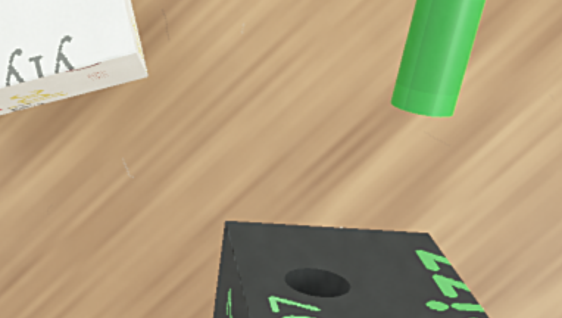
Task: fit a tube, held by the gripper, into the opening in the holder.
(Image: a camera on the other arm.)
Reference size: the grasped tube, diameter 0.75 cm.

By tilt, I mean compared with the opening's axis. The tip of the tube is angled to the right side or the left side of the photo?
It is angled to the left side.
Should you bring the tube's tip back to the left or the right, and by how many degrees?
The right, 2.8°
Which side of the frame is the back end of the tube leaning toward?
Right
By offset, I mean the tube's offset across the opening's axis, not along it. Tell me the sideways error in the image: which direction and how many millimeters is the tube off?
Right, 8 mm
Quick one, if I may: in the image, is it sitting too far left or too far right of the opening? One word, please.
right
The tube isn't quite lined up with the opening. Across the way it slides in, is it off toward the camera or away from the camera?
away
